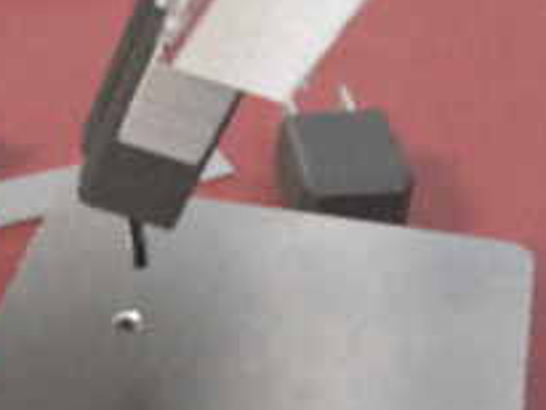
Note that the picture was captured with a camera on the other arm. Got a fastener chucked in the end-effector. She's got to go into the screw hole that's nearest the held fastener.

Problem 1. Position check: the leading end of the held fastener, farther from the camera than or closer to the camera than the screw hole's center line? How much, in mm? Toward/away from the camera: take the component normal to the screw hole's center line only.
1.9 mm closer
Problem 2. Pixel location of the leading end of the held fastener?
[140, 264]
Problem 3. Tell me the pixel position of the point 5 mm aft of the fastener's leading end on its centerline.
[136, 241]
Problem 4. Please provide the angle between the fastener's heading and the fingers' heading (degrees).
27.7
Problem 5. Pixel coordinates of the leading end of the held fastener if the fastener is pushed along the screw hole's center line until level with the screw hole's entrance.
[138, 328]
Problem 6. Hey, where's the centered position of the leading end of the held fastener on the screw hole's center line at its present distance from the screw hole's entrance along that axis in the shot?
[128, 257]
